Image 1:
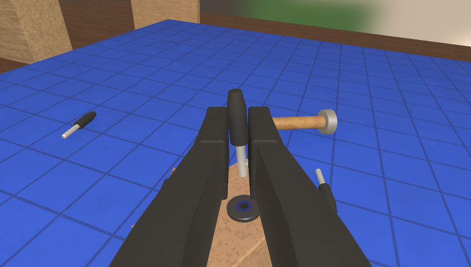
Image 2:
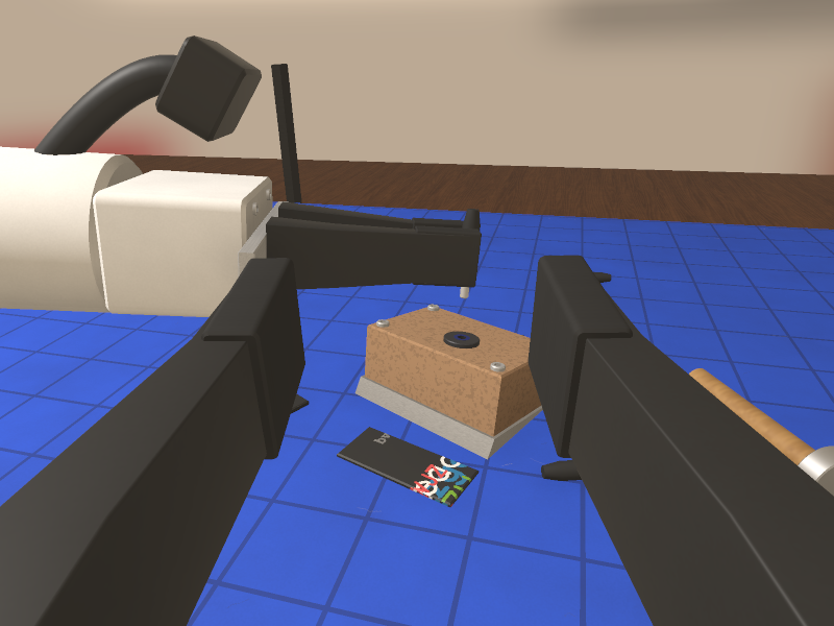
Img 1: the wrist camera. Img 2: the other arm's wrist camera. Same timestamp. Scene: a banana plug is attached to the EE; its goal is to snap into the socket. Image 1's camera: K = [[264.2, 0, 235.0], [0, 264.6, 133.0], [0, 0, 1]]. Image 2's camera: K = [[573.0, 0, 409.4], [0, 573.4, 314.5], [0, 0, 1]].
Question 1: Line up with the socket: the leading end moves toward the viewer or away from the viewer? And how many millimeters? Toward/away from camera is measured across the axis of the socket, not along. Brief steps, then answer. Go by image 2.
Image 2: leading end at (463, 297), socket at (461, 337)
Image 1: leading end at (242, 175), socket at (243, 205)
Let g be the gap along the axis, d the offset away from image 2's camera, and s the offset to the right in image 2
s ≈ -1.1 mm
In image 2 it looks 18.4 mm out along the axis: 0.94 g + 0.35 d = 18.4
In image 1 it looks 0.2 mm across the axis (right is positive): -0.98 d + 0.2 s = 0.2
Solving: g = 19.7 mm, d = -0.4 mm
Answer: 0.4 mm away

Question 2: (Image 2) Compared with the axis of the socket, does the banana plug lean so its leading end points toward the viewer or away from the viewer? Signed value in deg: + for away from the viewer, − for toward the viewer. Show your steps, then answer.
If it were straight, the banana plug would be seen about 73° from end-on
It's seen about 76° from end-on
Its back end leans 76 - 73 = 3° away from the viewer, so its leading end points toward the viewer
Answer: -3

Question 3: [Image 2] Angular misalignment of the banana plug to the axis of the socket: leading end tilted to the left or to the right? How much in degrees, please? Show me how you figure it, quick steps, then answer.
Leading end at (463, 297)
30 mm back along its center line: (470, 233)
If it were straight, that would be at (470, 234)
The difference has a component of 0.3 px to the left
At about 2.23 px/mm, that's 0.3 / 2.23 = 0.1 mm
Its back end leans asin(0.1 / 30) = 0° that way
Answer: 0°

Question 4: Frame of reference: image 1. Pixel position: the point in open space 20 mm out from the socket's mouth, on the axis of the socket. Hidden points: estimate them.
(242, 173)

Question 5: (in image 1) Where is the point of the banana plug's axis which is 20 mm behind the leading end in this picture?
(239, 137)

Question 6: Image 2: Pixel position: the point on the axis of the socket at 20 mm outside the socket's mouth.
(466, 297)

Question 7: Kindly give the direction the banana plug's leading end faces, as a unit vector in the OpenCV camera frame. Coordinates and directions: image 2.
[-0.07, 0.96, 0.28]

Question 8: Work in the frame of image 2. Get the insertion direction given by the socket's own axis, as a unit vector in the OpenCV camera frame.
[-0.07, 0.94, 0.33]

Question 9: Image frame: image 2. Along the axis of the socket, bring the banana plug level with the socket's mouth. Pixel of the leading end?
(459, 337)

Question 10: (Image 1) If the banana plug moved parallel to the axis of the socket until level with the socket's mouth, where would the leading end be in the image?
(244, 207)
